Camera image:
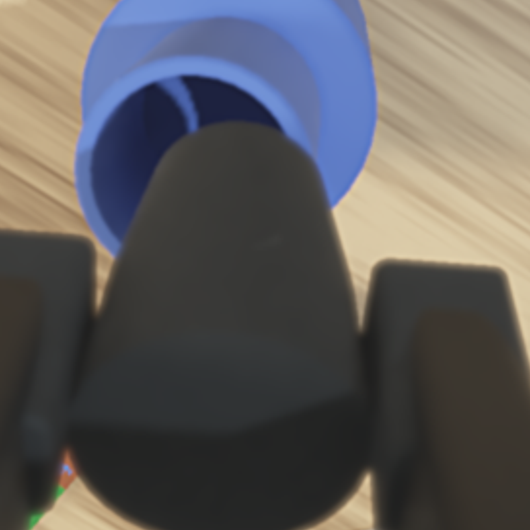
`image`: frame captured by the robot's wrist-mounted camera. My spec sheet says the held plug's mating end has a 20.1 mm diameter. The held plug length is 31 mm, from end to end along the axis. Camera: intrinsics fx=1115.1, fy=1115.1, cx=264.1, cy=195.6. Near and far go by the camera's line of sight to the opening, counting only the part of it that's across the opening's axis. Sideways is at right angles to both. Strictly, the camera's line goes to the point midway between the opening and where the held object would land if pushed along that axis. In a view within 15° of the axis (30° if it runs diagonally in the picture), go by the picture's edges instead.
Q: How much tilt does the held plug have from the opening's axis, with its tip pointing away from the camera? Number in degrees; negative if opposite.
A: -16.3
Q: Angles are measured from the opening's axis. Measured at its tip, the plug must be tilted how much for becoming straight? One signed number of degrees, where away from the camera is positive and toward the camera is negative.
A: +16.3°
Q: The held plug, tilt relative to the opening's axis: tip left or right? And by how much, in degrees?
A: 9.0° left
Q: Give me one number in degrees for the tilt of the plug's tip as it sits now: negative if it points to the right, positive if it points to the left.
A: +9.0°
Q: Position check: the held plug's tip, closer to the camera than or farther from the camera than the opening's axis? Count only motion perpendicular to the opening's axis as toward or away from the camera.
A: closer
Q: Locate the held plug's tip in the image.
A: (238, 196)
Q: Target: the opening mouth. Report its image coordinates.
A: (193, 177)
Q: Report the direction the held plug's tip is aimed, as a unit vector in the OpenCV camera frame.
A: [0.02, -0.57, 0.82]
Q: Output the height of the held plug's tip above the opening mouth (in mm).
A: 8.5
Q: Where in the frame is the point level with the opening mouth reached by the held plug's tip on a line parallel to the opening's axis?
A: (246, 172)
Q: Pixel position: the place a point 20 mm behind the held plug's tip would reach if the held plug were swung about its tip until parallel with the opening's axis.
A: (214, 269)
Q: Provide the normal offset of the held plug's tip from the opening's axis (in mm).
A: 5.4
